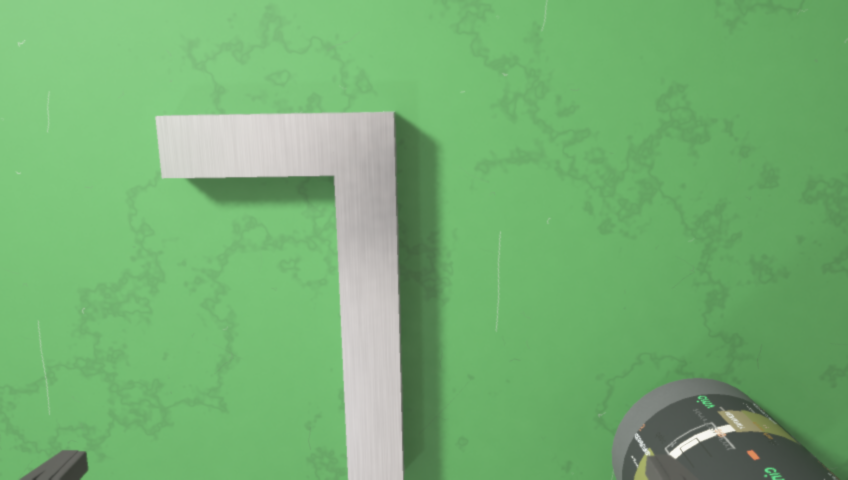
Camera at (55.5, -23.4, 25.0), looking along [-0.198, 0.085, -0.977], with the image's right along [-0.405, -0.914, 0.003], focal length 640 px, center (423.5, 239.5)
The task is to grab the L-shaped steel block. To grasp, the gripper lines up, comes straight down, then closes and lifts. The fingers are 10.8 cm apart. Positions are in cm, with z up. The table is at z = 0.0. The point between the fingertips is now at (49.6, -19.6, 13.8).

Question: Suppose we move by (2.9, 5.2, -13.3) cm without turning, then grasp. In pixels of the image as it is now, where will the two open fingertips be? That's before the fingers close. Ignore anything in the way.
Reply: (109, 262) and (383, 264)

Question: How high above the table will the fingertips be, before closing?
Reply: 0.5 cm

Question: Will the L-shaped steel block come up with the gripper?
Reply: No

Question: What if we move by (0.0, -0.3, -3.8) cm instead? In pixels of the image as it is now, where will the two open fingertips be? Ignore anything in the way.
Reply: (176, 372) and (605, 375)

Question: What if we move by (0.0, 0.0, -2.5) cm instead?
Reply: (142, 401) and (609, 405)
